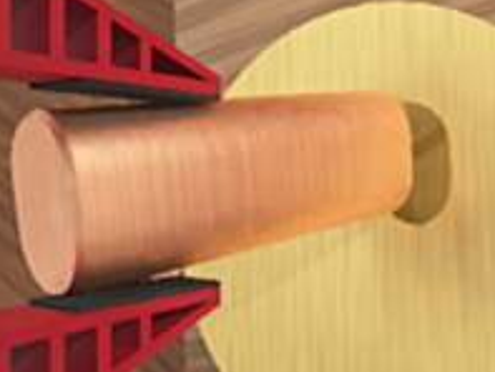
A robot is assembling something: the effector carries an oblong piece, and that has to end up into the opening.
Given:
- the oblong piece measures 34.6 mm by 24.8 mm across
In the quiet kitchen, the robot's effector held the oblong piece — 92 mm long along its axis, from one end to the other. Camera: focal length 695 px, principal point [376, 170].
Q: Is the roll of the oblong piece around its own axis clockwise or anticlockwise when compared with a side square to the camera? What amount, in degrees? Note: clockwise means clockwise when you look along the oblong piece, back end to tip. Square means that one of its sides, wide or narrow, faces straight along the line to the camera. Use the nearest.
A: clockwise, 7°
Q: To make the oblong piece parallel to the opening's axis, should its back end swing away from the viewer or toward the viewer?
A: toward
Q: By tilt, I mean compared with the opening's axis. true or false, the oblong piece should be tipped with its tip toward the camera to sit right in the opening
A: false
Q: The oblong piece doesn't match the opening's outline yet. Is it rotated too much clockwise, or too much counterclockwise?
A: It's rotated too much clockwise.
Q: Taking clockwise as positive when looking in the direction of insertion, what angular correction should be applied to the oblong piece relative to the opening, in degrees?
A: -2°
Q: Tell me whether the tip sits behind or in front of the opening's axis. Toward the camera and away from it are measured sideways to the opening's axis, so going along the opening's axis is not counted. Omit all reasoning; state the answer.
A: behind
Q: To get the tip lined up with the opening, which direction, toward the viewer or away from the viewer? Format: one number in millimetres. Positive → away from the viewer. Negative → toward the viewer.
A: -7
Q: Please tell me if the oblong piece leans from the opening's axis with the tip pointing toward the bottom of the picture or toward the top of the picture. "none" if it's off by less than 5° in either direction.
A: up
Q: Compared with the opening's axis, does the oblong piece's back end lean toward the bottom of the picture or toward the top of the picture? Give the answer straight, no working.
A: down
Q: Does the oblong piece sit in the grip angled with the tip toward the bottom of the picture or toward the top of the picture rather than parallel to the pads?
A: up
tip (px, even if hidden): [378, 151]
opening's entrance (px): [407, 164]
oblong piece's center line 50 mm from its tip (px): [233, 175]
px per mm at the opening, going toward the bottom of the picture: 3.6
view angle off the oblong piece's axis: 41°
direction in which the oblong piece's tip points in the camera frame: [0.65, -0.13, 0.75]
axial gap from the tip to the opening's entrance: 4 mm
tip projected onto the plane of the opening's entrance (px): [385, 152]
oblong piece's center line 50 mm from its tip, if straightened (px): [284, 145]
